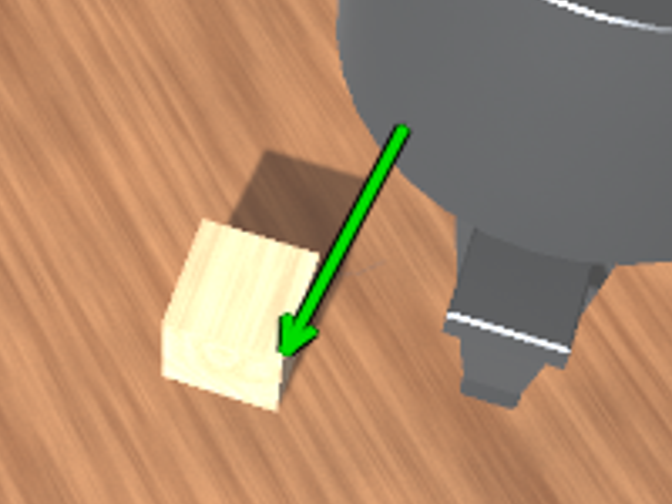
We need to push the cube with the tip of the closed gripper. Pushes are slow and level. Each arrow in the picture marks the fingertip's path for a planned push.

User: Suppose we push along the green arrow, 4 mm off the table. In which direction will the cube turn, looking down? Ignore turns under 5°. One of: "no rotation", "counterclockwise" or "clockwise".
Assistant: clockwise
